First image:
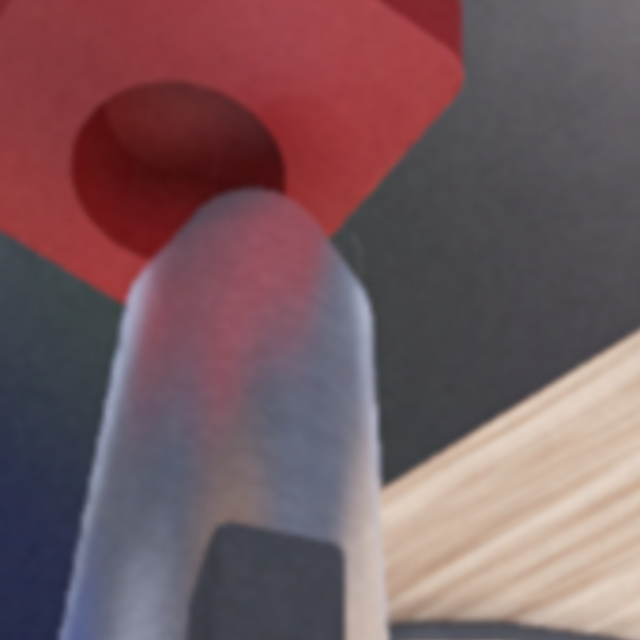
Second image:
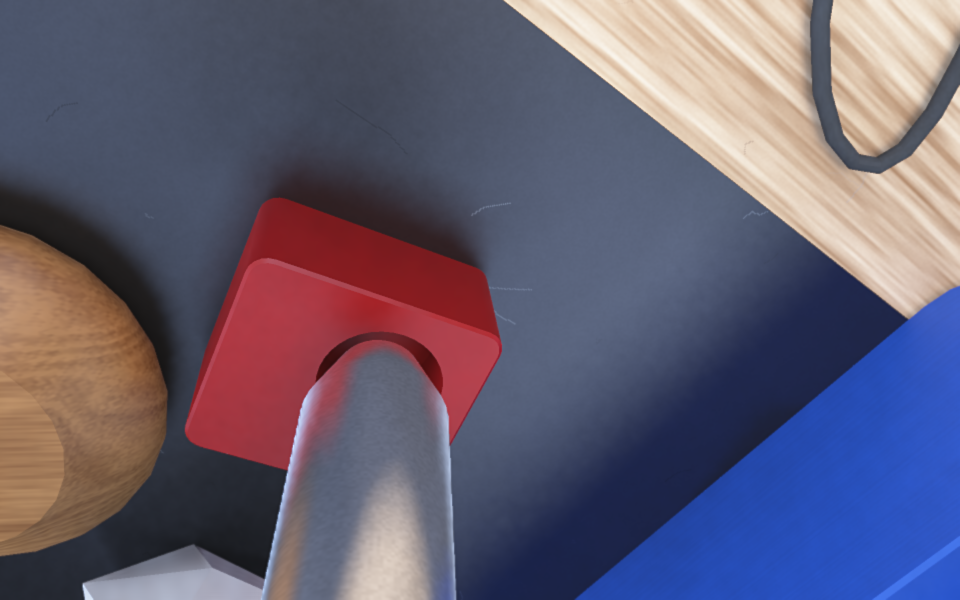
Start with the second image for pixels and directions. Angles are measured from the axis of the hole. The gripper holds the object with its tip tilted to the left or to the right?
The tip is tilted to the right.

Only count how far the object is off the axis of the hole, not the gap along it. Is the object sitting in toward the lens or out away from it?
in

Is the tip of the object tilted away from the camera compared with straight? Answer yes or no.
yes

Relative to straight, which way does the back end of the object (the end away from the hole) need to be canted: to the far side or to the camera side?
Far side
